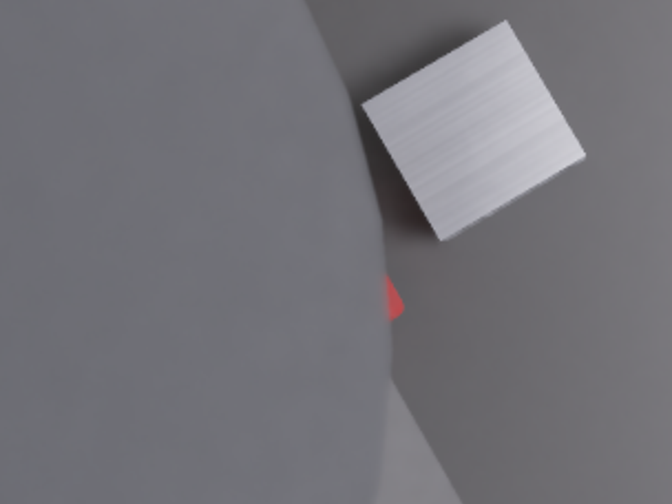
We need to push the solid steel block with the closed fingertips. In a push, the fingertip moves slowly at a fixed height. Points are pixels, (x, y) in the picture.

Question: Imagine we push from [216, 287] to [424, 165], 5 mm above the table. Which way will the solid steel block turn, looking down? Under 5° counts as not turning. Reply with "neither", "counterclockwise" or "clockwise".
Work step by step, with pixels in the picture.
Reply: In the picture, it goes mostly right.
The center of mass is at [476, 132].
The push's line passes through the center of mass.
Pushing right, through the center of mass, slides it with almost no turn.
Answer: neither
